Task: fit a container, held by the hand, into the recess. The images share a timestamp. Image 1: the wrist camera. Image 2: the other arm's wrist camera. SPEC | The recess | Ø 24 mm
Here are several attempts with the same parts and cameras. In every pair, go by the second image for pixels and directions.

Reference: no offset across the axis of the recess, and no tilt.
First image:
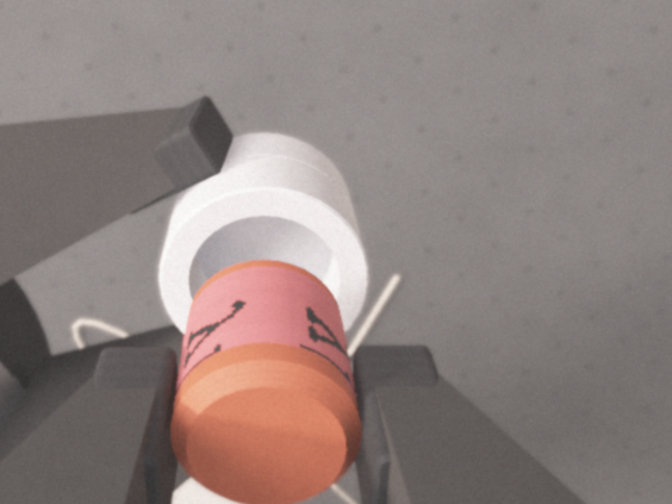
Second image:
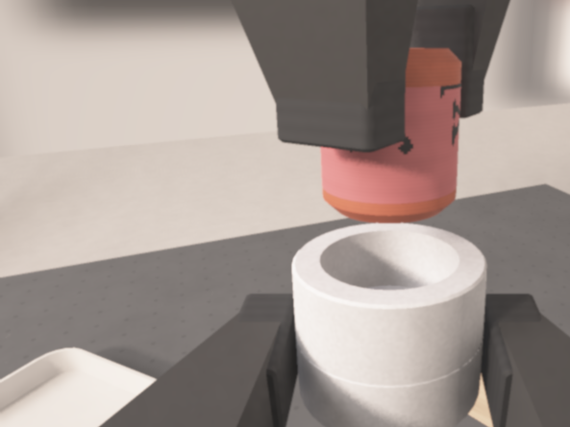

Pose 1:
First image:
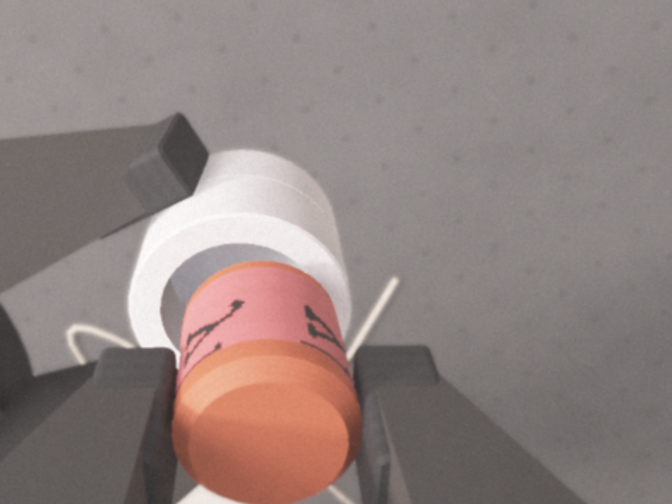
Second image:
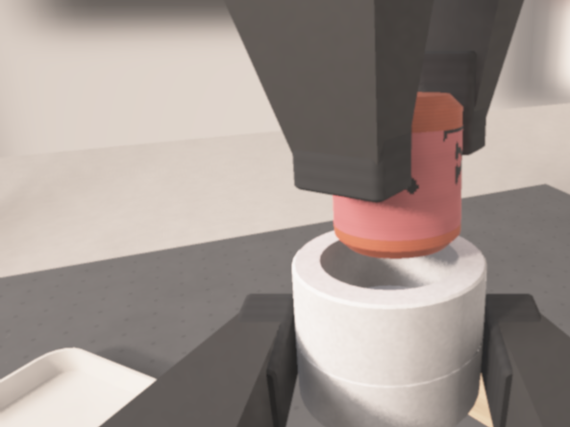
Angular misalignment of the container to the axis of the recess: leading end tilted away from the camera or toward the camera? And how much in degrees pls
2.9° toward
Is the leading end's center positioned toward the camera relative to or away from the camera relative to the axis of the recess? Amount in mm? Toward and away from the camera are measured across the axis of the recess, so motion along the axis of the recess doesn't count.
2.6 mm away
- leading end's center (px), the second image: (397, 239)
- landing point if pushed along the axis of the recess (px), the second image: (397, 250)
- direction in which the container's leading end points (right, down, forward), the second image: [0.02, 0.98, 0.21]
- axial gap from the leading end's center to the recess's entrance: 2.0 mm
